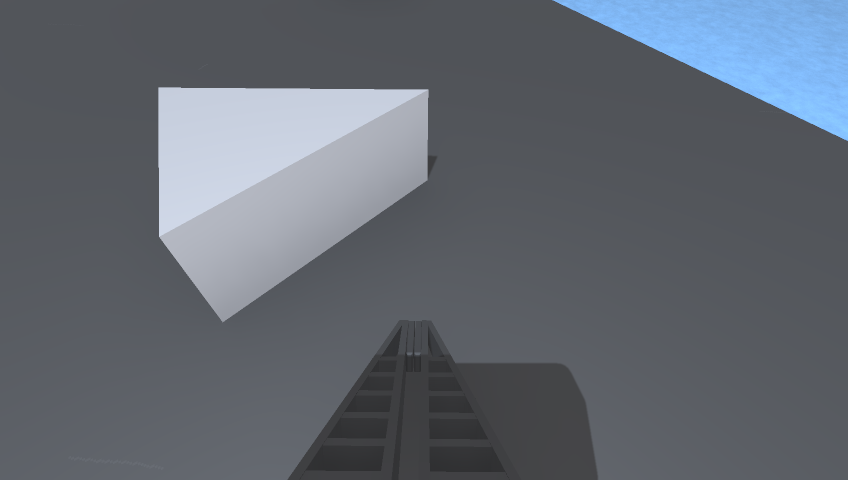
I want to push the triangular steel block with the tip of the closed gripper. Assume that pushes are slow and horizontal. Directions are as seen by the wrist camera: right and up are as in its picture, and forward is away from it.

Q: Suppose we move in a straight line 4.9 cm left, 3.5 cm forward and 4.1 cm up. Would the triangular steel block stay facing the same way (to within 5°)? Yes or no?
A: Yes
